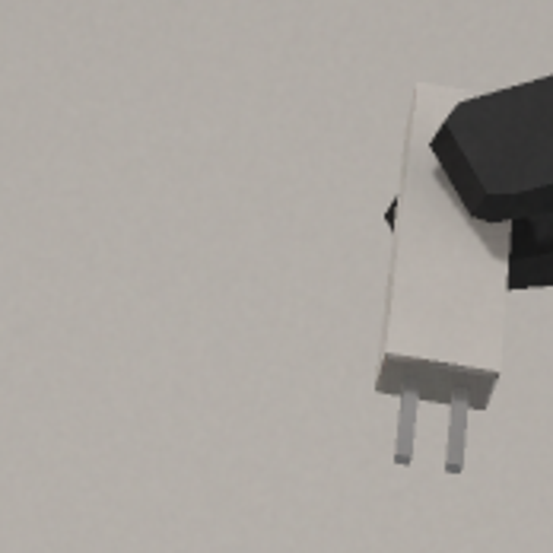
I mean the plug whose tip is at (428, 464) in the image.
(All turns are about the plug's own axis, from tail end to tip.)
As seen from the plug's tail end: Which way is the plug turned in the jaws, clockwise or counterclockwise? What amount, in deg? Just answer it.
13° clockwise
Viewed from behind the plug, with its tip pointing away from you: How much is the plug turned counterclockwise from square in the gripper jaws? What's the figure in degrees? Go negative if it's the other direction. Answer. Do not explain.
-13
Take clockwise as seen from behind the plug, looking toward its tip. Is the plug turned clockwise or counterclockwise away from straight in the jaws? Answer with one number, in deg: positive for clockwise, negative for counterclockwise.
+13
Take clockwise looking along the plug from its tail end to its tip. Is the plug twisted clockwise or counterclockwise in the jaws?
Clockwise
